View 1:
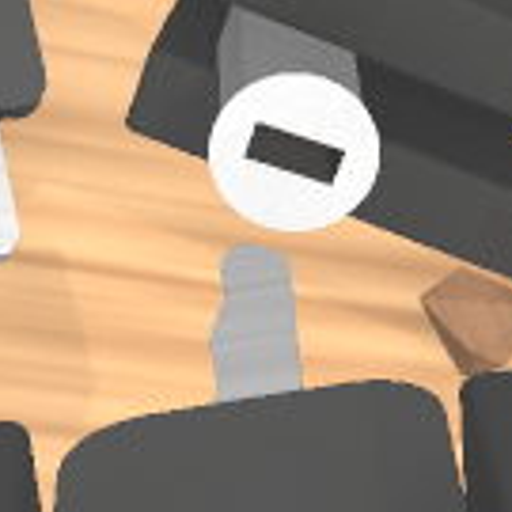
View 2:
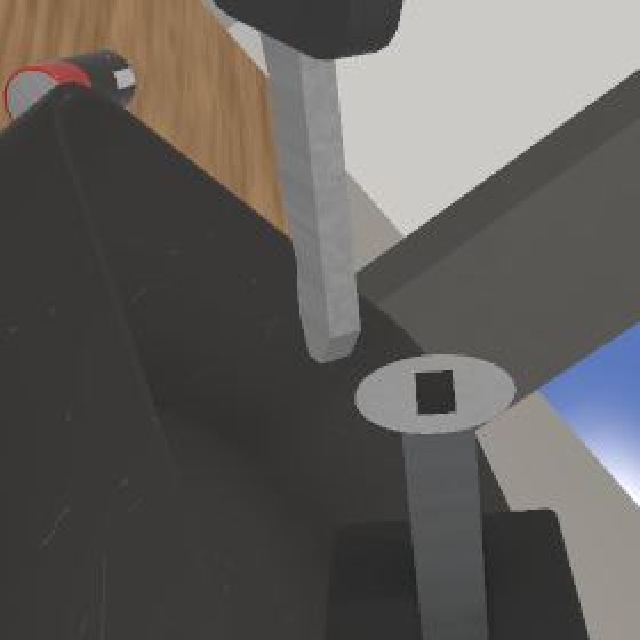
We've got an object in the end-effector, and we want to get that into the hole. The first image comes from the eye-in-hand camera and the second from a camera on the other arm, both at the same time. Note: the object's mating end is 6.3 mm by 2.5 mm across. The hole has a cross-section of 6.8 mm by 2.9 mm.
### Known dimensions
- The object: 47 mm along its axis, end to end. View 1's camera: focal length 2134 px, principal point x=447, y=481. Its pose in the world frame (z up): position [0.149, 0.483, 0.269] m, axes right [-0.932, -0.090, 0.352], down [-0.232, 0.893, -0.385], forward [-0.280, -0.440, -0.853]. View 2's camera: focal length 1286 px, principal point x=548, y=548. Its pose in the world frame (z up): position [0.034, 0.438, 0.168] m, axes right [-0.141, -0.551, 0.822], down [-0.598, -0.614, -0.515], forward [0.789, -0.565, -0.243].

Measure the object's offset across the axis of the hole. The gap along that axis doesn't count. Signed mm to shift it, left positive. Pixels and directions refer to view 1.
-4.0 mm
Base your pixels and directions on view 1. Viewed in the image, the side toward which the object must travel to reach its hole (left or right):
Right
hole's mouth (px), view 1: x=294, y=153
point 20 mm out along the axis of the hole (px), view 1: x=306, y=280
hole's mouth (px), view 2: x=435, y=392
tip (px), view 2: x=329, y=354
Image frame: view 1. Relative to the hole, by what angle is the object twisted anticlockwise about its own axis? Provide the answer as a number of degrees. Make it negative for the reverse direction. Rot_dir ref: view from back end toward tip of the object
+29
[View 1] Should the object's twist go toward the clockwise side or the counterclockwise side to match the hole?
clockwise
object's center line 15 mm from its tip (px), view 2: x=307, y=160
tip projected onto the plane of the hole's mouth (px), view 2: x=334, y=392
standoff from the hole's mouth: 3.3 mm
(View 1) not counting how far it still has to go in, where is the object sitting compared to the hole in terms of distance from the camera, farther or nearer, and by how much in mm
farther, 6.7 mm
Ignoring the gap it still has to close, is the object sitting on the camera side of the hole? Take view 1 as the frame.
No
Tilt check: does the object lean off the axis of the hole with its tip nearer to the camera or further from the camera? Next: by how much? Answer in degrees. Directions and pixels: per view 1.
further, 1°
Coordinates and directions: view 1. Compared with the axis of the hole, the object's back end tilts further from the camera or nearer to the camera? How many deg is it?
nearer, 1°
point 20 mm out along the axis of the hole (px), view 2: x=414, y=134
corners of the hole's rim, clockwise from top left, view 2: x=414, y=372, x=452, y=370, x=456, y=413, x=417, y=416
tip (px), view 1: x=245, y=260
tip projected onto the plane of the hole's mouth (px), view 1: x=244, y=240
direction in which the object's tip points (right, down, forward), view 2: [0.00, 0.81, 0.59]
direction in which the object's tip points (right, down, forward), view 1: [-0.10, -0.52, 0.85]
